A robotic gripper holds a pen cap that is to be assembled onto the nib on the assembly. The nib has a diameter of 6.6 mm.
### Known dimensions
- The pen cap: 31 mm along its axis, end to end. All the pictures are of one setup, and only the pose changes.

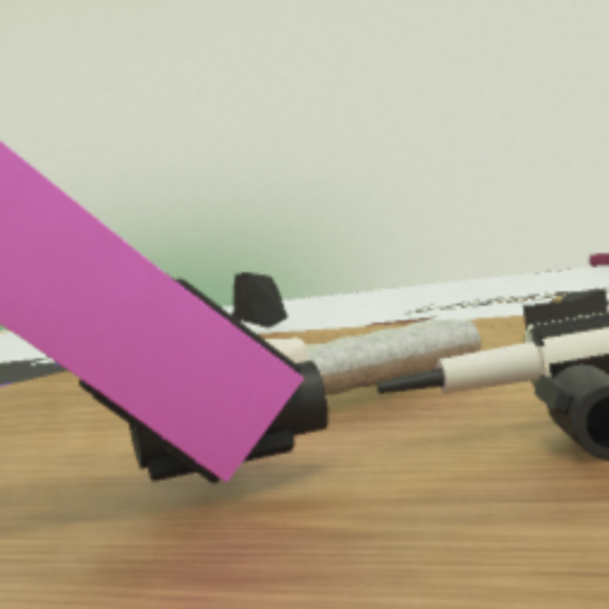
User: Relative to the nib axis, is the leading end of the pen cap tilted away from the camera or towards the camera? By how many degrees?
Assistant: 2 degrees towards
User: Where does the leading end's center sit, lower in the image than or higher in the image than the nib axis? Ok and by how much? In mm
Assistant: 0.7 mm higher
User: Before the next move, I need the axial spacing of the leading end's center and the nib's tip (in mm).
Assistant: 10.5

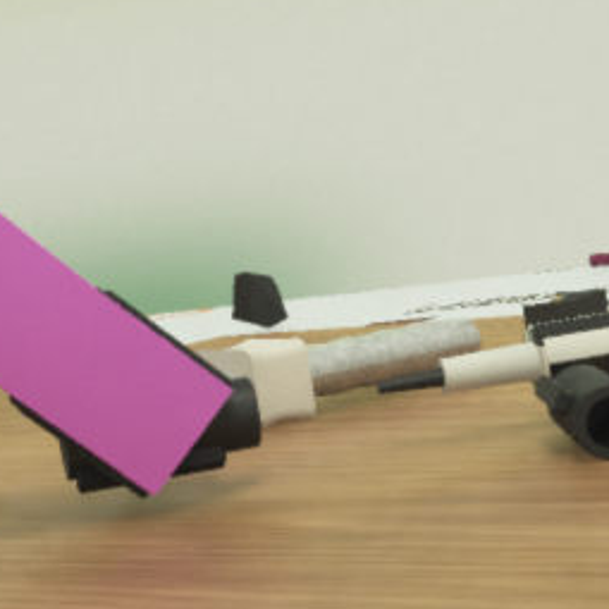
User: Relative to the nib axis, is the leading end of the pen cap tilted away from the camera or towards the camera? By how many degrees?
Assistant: 0 degrees
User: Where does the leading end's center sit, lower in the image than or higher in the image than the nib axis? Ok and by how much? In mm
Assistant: 0.2 mm lower
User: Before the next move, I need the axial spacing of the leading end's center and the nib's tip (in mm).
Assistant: 21.9

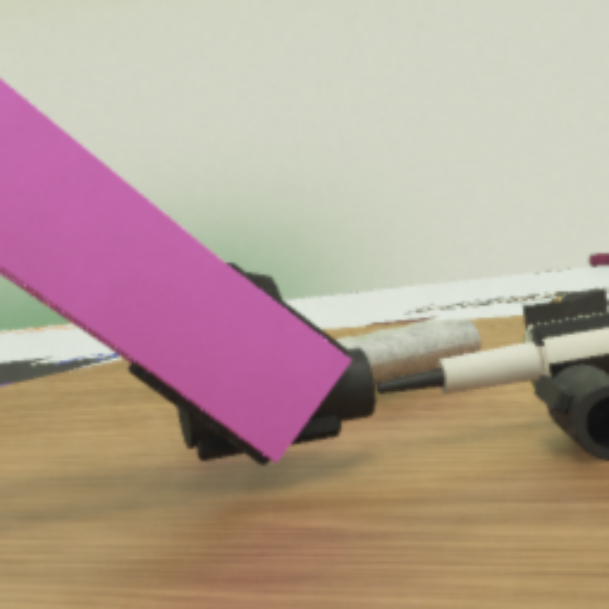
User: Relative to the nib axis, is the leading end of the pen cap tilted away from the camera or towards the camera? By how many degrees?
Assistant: 0 degrees
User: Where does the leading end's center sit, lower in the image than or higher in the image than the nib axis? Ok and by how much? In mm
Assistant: 1.4 mm higher
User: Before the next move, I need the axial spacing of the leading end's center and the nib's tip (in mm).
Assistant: 1.9

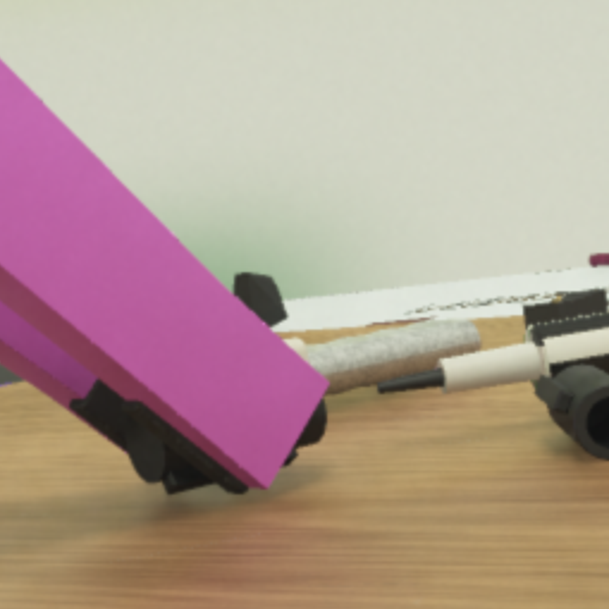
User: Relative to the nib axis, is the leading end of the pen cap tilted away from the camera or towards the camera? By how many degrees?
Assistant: 22 degrees away
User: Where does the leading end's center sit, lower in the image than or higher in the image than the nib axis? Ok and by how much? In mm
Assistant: 1.4 mm lower
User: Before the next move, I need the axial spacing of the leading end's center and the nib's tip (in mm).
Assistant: 12.4

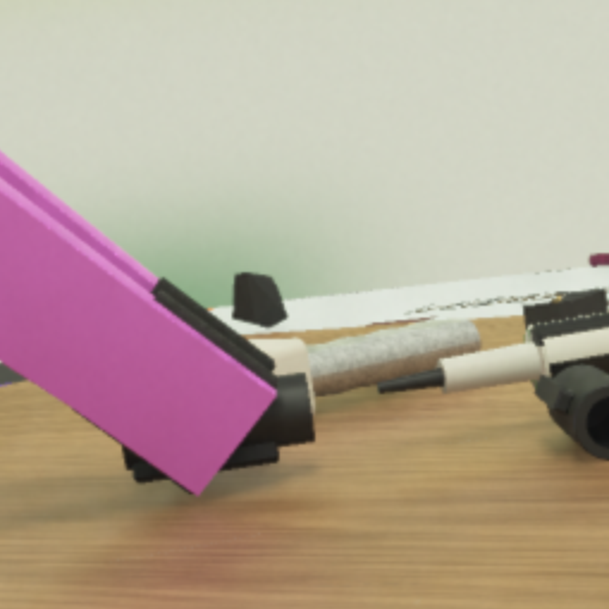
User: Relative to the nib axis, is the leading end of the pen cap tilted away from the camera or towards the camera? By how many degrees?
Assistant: 10 degrees towards
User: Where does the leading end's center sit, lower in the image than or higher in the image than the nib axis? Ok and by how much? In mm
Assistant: 1.1 mm lower
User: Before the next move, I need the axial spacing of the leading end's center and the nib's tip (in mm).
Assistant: 12.1

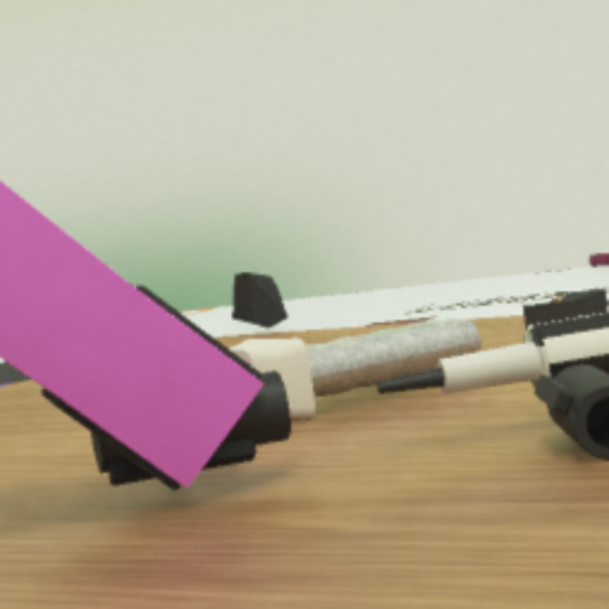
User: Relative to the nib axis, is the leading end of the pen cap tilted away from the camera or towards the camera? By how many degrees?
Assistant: 0 degrees
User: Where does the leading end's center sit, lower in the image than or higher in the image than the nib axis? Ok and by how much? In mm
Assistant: 0.0 mm
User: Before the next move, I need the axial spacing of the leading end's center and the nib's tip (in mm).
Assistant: 16.4

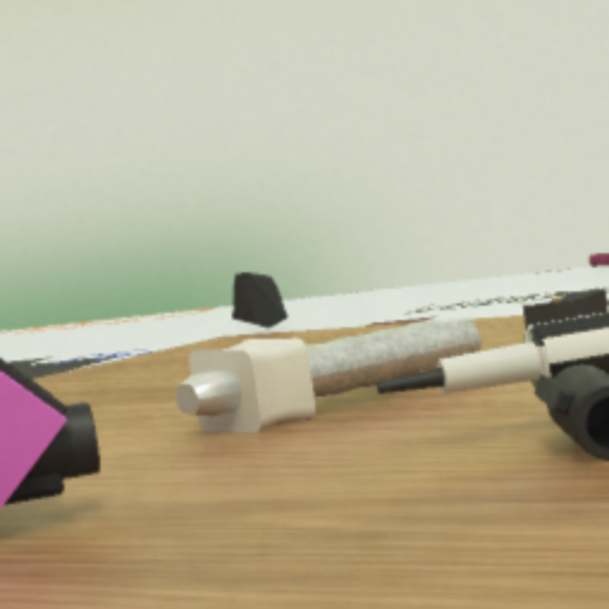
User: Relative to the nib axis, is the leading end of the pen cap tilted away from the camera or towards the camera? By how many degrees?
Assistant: 1 degree towards
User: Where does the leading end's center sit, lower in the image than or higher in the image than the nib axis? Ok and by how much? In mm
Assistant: 0.1 mm higher
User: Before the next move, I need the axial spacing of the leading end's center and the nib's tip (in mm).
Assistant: 47.2

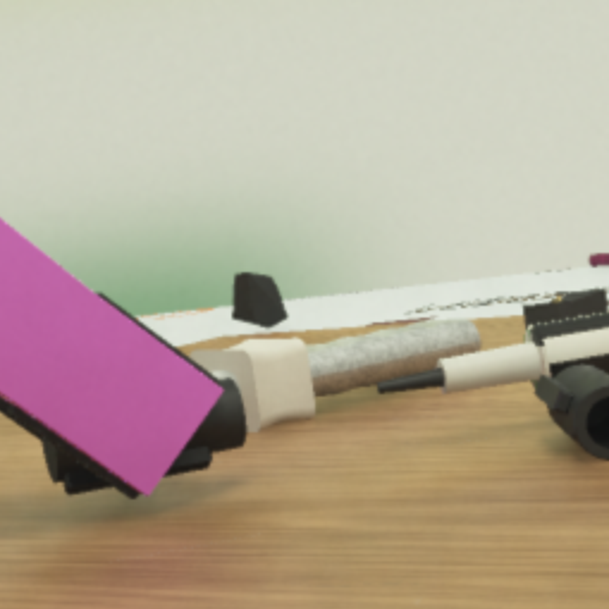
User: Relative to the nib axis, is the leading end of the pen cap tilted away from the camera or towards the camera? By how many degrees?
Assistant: 5 degrees away
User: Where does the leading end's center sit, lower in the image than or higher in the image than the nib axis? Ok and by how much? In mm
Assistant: 0.1 mm higher
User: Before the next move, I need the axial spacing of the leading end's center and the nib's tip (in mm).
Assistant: 24.1
